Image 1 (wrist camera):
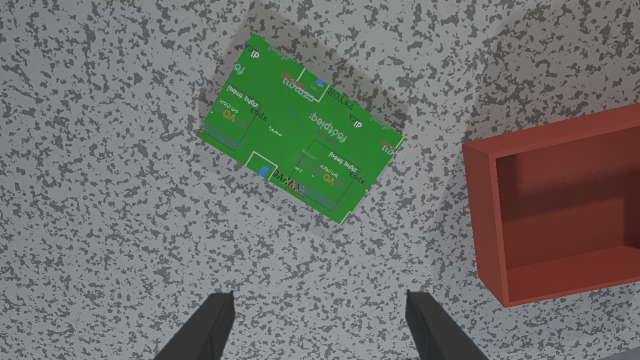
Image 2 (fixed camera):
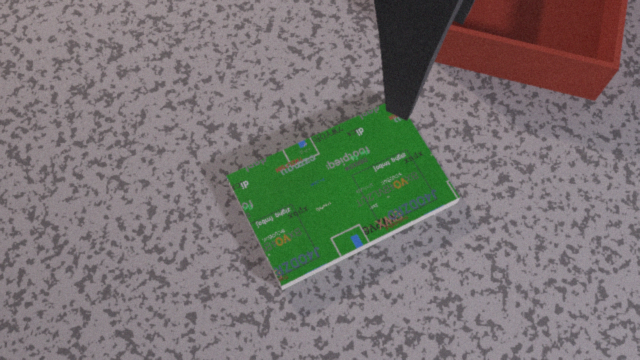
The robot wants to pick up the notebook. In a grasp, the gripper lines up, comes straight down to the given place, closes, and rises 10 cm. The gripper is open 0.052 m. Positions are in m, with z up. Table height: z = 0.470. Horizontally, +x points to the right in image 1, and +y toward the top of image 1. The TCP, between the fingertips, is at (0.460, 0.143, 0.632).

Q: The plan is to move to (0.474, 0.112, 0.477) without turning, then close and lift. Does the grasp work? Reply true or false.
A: false

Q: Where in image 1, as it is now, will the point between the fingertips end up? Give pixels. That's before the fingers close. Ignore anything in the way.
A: (337, 212)

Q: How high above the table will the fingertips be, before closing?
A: 0.007 m
